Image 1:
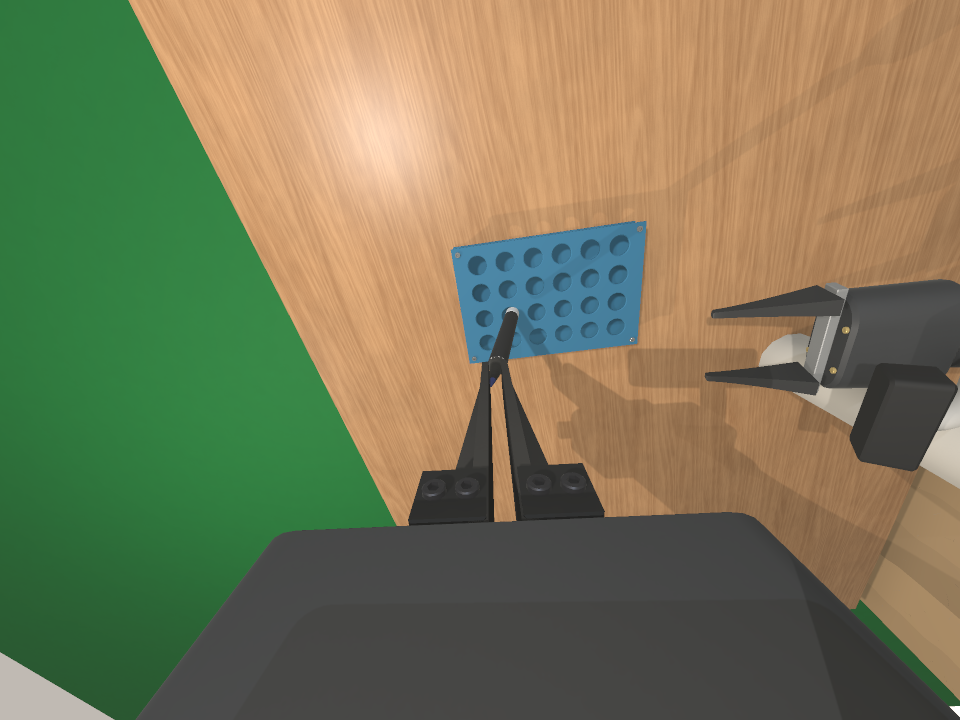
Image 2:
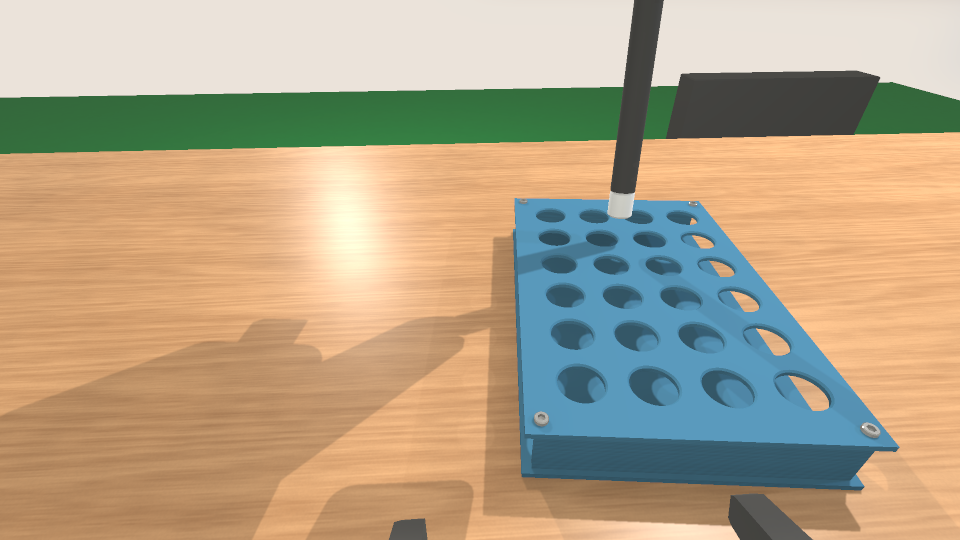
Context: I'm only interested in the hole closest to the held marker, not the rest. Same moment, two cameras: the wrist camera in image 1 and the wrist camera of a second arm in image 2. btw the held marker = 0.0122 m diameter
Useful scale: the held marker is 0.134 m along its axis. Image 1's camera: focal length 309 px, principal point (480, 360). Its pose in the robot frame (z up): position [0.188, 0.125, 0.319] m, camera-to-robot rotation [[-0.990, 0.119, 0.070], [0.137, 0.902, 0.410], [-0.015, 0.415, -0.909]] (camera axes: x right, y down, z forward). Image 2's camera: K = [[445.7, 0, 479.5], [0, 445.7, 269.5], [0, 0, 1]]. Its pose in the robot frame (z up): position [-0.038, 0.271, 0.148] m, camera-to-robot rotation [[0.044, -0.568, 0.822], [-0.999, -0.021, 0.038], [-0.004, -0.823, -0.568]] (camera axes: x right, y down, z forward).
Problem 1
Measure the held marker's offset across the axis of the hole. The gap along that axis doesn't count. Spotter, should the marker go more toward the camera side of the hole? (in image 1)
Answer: No

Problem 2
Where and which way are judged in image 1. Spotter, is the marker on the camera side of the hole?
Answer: Yes

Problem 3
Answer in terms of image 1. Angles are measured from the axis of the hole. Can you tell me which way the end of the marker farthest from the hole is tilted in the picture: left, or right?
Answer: Left

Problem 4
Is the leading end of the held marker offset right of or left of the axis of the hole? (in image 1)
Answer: Right
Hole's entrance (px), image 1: (510, 315)
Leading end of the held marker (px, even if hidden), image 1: (512, 313)
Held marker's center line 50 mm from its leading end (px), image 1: (507, 331)
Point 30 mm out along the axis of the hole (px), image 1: (513, 325)
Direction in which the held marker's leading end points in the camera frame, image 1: [0.18, -0.43, 0.88]
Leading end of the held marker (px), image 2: (619, 215)
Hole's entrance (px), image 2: (601, 237)
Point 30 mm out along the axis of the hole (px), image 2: (610, 186)
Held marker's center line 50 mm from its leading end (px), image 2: (633, 114)
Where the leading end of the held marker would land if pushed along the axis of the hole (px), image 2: (614, 239)
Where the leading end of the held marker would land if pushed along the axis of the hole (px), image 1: (511, 309)
